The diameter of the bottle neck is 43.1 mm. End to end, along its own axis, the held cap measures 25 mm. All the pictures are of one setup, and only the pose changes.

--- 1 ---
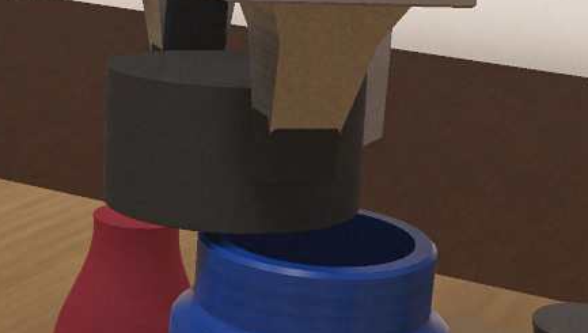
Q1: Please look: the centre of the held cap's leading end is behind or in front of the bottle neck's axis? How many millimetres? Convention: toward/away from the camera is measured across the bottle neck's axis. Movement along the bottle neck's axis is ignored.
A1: 11.3 mm behind

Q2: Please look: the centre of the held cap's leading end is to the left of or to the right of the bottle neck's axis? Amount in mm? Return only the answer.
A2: 16.3 mm left
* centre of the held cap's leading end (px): (230, 202)
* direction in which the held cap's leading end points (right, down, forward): [-0.04, 0.98, 0.19]

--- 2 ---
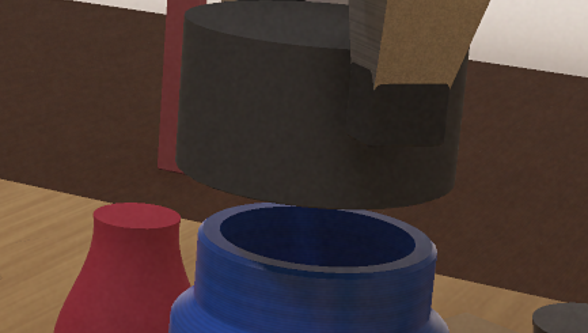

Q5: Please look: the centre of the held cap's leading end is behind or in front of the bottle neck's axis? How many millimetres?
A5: 8.6 mm in front

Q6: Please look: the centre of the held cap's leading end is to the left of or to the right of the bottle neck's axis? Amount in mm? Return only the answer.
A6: 1.5 mm left
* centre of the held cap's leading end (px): (314, 169)
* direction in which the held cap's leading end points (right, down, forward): [-0.07, 0.97, 0.24]

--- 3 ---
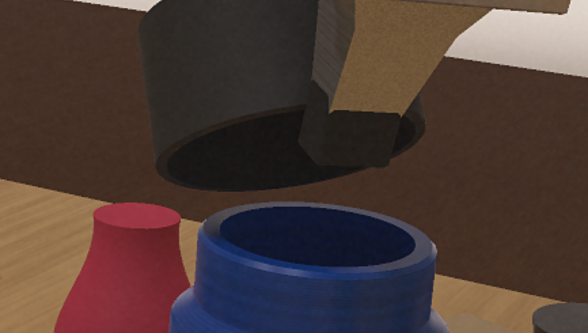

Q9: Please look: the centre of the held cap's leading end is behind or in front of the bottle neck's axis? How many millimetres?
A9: 3.2 mm in front

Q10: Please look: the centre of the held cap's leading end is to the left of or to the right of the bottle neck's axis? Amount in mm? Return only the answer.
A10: 5.9 mm left
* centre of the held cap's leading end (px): (291, 151)
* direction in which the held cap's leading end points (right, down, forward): [0.14, 0.94, -0.30]

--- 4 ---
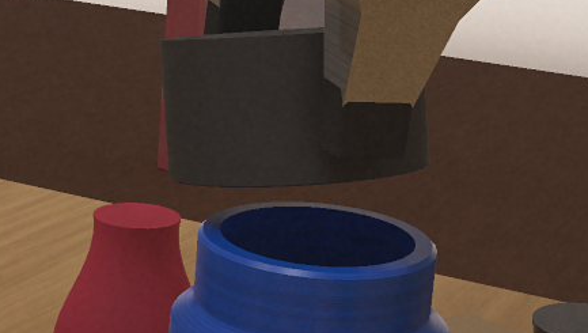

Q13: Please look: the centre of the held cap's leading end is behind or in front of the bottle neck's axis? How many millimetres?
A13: 8.7 mm behind

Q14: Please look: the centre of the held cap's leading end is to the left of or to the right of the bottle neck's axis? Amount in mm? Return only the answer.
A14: 4.4 mm left
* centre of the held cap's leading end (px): (298, 169)
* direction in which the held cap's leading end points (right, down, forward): [0.06, 0.99, 0.09]

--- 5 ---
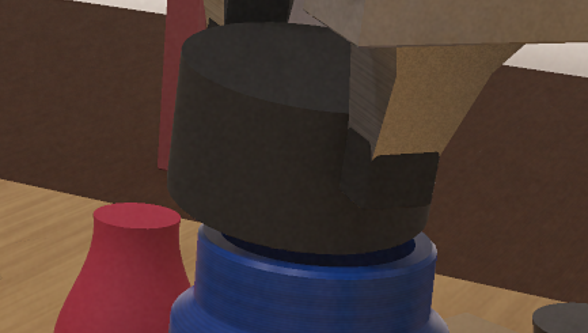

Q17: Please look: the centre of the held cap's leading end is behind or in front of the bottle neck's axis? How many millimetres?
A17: 4.6 mm behind

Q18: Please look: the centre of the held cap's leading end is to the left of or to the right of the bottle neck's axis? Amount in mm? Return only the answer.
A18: 4.2 mm left
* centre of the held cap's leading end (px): (297, 196)
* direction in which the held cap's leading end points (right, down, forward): [-0.12, 0.92, 0.36]

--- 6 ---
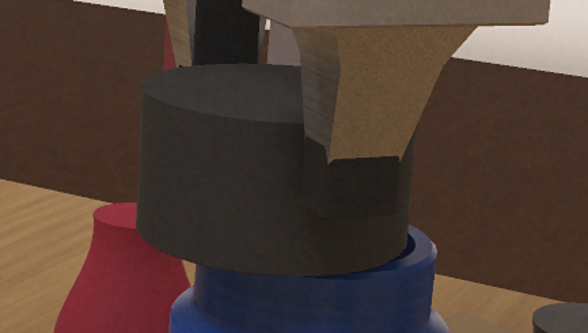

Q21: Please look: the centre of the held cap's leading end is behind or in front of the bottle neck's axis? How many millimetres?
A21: 4.2 mm in front

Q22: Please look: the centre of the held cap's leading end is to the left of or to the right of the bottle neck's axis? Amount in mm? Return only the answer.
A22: 8.3 mm left
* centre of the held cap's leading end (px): (271, 231)
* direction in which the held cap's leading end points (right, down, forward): [-0.05, 0.97, 0.24]

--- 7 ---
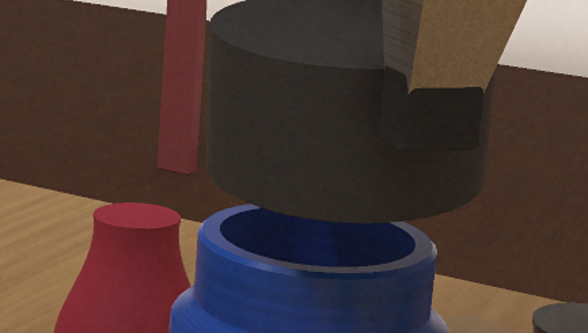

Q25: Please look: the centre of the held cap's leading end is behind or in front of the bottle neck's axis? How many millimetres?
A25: 6.8 mm in front

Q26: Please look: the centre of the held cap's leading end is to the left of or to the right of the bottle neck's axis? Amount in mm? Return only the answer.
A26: 3.7 mm right
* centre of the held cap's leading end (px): (344, 169)
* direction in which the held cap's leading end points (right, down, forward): [-0.03, 0.94, 0.34]

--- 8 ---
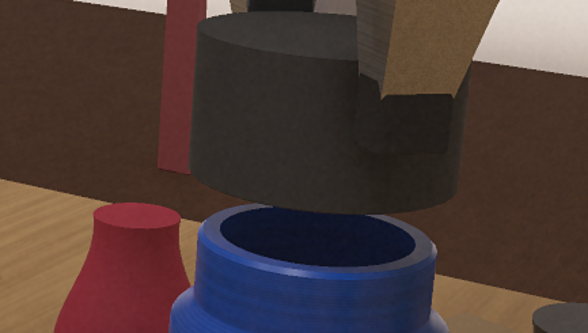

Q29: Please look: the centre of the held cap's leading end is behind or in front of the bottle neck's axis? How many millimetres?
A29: 0.0 mm

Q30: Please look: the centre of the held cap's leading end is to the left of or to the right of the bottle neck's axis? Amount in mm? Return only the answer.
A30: 0.0 mm
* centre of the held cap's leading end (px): (322, 175)
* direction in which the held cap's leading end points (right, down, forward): [-0.07, 0.97, 0.24]
